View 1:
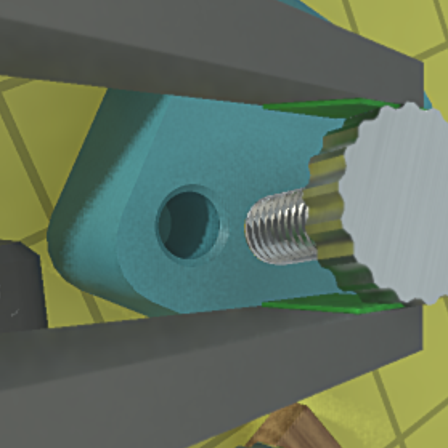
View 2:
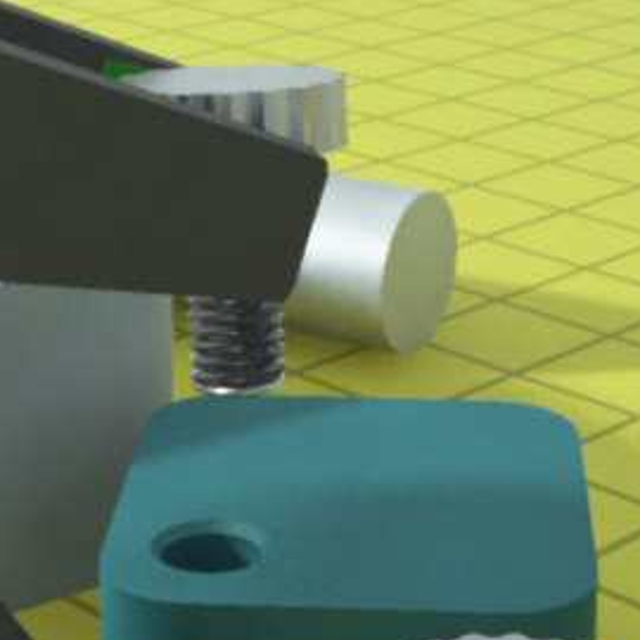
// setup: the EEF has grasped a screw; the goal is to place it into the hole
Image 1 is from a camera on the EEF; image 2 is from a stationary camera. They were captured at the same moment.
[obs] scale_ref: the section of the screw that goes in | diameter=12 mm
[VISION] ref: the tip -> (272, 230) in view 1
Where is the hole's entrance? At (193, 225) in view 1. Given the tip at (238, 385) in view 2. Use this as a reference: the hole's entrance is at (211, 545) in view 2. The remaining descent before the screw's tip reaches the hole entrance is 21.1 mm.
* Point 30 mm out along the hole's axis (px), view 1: (285, 228)
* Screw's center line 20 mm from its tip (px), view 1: (344, 217)
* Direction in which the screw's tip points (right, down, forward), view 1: [-0.65, 0.12, 0.75]
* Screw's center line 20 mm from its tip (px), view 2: (231, 224)
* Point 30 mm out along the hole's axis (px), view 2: (210, 318)
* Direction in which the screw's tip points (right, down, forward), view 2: [0.03, 0.99, 0.15]
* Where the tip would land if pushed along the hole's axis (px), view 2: (238, 543)
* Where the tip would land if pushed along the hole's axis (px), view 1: (209, 228)

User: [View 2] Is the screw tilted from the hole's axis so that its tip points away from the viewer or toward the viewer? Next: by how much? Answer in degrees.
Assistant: Toward, 7°

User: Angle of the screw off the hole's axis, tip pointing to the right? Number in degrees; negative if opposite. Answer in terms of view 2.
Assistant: +2

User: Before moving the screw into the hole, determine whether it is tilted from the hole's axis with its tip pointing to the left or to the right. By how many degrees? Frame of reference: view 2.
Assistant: Right, 2°
